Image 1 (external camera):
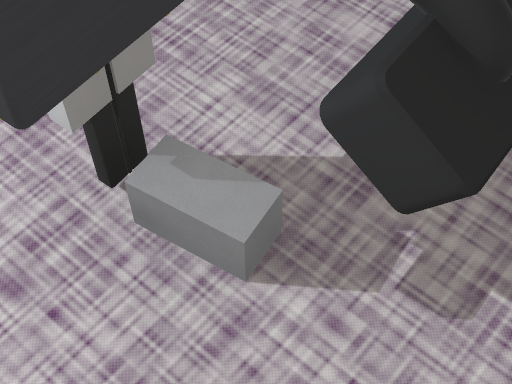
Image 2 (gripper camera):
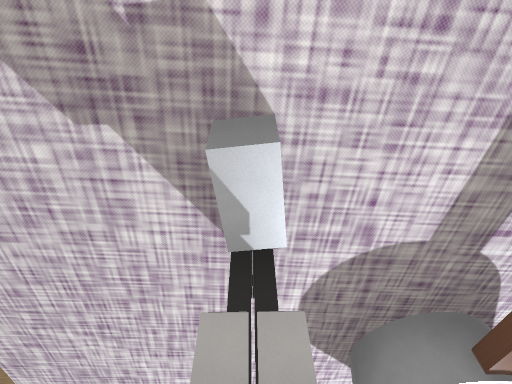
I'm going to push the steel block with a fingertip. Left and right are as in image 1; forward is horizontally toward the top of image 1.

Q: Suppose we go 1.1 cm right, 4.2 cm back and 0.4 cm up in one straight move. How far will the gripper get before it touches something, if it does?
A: About 1.9 cm
